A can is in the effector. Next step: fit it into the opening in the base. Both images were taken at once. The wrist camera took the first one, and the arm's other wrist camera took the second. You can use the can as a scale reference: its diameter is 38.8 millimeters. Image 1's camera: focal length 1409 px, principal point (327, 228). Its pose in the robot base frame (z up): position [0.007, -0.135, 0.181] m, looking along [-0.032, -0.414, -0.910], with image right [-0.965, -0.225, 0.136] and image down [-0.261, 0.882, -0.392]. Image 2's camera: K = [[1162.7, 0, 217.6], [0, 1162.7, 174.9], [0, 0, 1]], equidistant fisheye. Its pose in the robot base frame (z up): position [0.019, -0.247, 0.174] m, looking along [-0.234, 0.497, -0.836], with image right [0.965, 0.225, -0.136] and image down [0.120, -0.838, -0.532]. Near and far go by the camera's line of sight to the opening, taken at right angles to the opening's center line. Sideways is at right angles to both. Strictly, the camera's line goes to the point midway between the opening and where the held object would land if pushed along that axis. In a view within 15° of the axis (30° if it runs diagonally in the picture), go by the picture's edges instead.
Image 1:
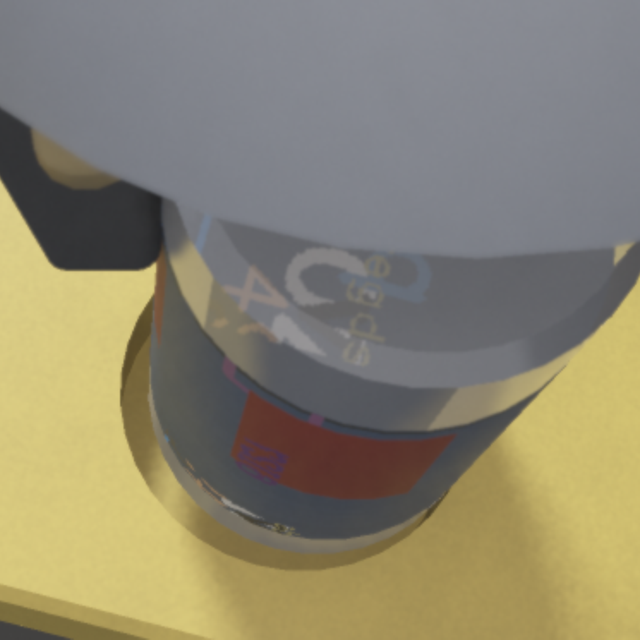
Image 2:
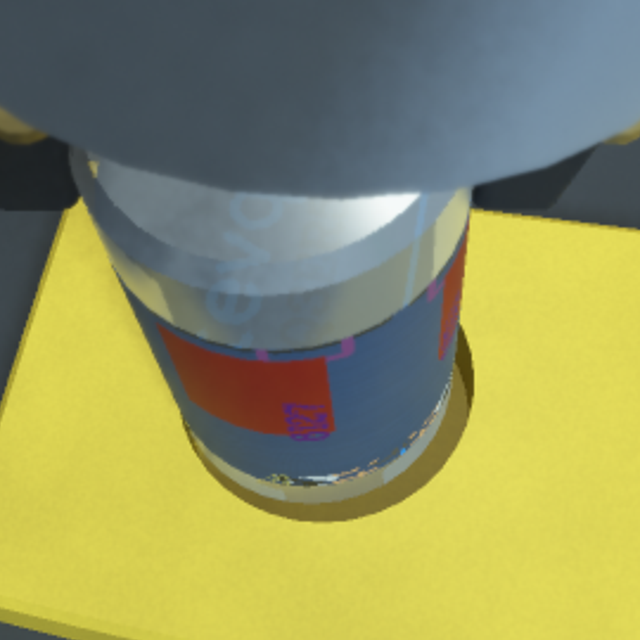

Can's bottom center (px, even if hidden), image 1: (311, 393)
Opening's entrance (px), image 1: (299, 390)
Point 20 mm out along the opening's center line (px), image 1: (321, 336)
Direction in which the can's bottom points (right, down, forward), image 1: [-0.14, 0.39, 0.91]
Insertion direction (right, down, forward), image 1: [-0.14, 0.39, 0.91]
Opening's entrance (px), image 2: (325, 378)
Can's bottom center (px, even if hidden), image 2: (315, 376)
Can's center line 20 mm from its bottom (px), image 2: (305, 317)
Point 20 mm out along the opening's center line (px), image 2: (316, 319)
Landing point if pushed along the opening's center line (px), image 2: (315, 377)
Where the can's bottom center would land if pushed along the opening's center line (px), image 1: (311, 393)

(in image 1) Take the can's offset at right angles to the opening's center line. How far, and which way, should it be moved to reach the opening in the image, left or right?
1.4 mm left

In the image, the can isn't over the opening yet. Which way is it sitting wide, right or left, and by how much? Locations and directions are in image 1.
Right, 1.4 mm
